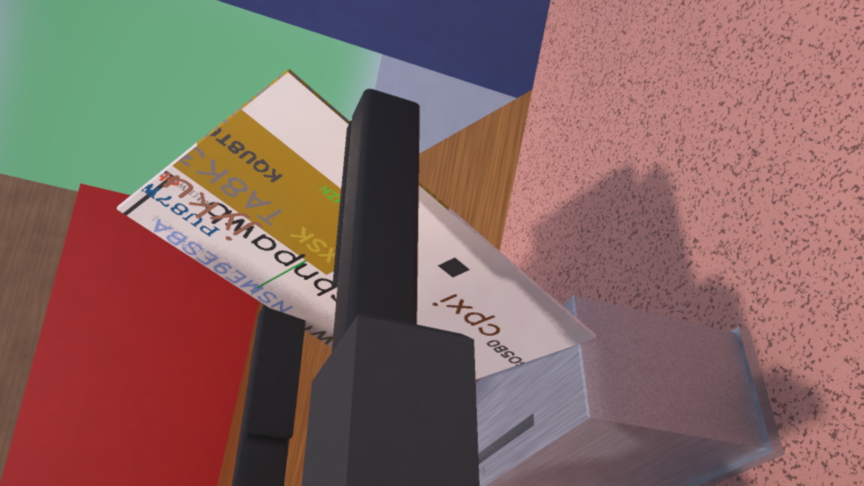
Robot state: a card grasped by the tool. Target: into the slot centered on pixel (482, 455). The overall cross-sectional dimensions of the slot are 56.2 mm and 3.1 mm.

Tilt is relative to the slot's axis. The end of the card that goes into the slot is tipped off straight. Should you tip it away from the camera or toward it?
toward

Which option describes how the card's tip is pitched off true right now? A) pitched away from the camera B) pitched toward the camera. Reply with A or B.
A

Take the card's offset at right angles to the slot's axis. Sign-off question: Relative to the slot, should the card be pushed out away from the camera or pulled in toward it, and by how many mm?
Out away from the camera, 29.8 mm

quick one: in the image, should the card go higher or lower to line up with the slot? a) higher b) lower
b

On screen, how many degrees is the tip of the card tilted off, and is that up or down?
18.1°, down

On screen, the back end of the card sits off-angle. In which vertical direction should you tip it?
Down
